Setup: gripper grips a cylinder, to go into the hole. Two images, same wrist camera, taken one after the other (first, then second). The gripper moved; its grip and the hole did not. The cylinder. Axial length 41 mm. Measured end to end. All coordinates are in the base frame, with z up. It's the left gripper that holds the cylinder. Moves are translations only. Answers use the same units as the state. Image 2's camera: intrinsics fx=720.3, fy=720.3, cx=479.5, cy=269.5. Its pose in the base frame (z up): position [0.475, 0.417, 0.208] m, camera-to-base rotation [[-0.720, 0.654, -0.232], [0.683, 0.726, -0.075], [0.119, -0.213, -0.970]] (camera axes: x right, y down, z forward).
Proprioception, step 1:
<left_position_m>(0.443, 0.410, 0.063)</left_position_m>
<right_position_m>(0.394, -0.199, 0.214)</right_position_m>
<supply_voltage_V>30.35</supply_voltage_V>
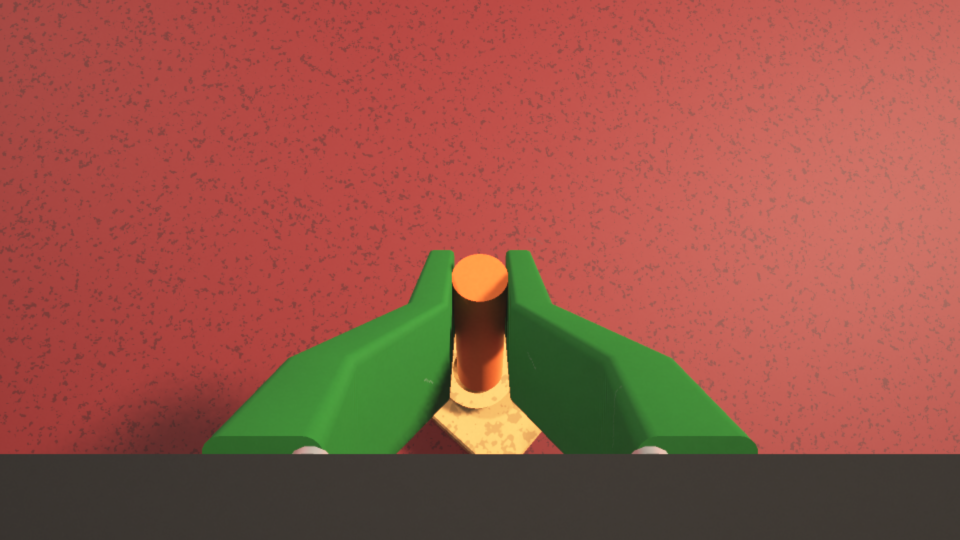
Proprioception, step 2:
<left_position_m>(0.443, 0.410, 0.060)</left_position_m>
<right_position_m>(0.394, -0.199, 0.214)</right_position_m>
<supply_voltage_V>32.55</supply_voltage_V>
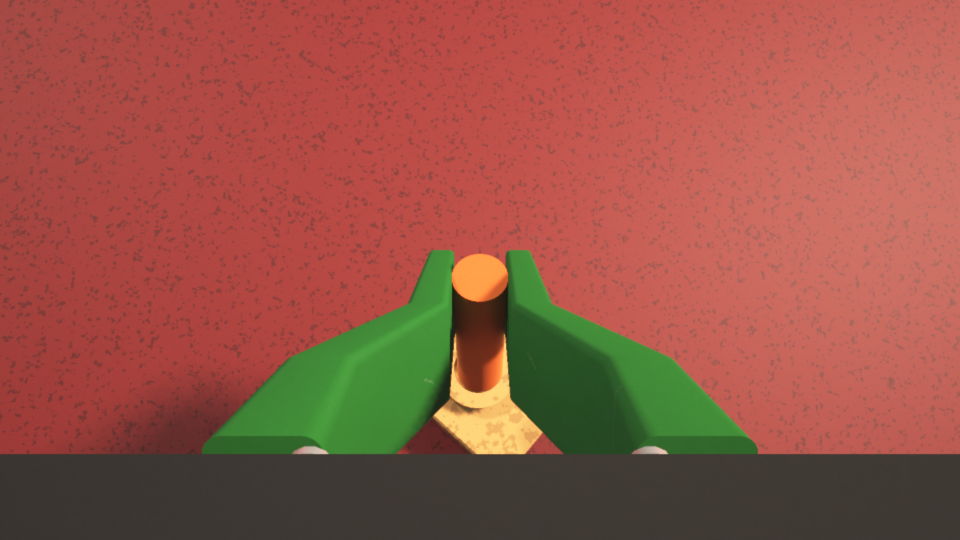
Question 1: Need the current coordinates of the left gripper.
(0.443, 0.410, 0.060)

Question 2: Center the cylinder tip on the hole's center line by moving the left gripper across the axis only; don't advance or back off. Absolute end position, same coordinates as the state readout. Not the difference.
(0.440, 0.410, 0.060)

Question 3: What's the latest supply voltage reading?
32.55 V

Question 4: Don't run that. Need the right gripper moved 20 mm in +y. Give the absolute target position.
(0.394, -0.179, 0.214)
